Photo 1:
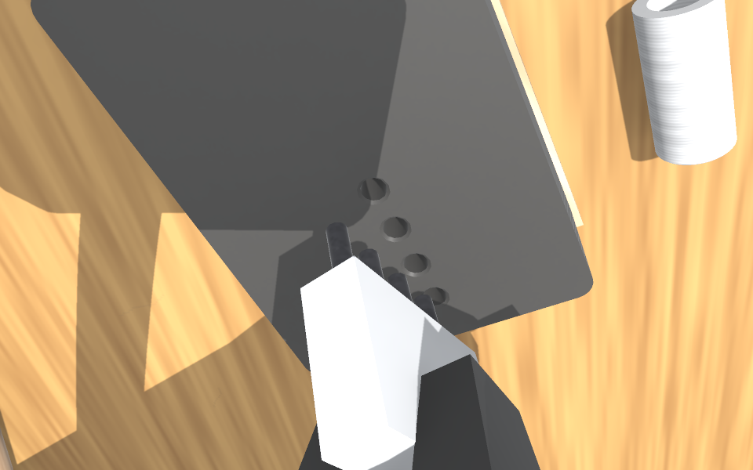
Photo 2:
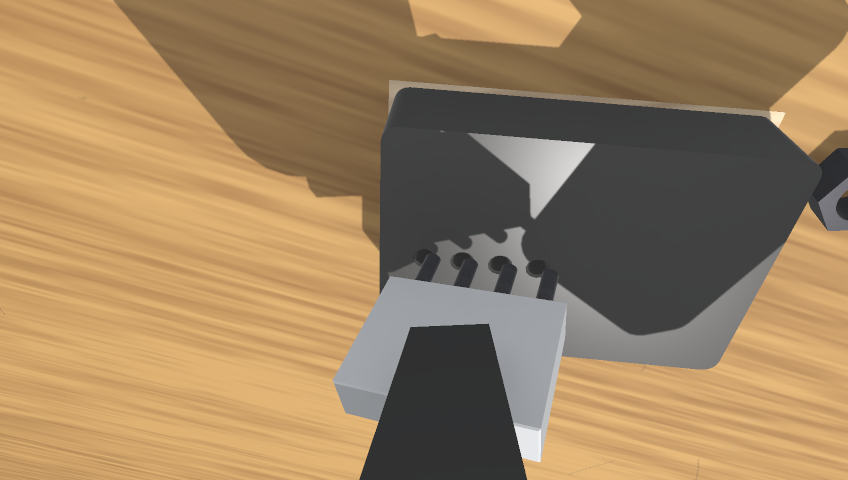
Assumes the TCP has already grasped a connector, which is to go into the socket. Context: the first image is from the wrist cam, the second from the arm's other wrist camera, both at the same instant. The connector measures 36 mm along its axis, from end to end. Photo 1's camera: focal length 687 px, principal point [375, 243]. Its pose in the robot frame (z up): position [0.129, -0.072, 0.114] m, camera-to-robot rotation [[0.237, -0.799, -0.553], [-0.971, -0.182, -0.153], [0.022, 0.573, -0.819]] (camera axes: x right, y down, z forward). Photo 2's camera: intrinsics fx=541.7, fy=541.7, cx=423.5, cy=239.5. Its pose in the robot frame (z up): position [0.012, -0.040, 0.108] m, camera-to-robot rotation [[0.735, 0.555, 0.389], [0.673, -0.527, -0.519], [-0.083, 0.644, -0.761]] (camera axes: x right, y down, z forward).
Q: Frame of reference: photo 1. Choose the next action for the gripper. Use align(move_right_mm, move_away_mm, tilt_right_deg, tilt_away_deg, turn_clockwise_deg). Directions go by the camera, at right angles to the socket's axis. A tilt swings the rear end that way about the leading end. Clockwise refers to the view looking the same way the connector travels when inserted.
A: align(3.6, -0.3, -13, -10, 10)
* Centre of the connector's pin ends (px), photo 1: [382, 267]
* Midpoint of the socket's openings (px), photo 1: [405, 247]
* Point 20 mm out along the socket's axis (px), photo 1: [404, 333]
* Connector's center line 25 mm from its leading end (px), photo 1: [415, 407]
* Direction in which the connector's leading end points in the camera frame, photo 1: [-0.17, -0.72, 0.67]
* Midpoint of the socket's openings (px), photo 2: [481, 263]
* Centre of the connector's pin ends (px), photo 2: [489, 266]
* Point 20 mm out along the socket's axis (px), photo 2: [481, 331]
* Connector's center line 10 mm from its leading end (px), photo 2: [476, 302]
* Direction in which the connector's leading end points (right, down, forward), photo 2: [0.33, -0.63, 0.70]
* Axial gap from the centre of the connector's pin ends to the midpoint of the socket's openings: 5.1 mm
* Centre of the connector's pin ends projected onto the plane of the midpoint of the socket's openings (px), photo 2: [489, 251]
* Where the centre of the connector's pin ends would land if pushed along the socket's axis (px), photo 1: [383, 248]
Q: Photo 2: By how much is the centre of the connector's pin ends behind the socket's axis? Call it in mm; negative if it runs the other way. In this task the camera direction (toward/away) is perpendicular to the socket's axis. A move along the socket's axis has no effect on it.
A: -3.1
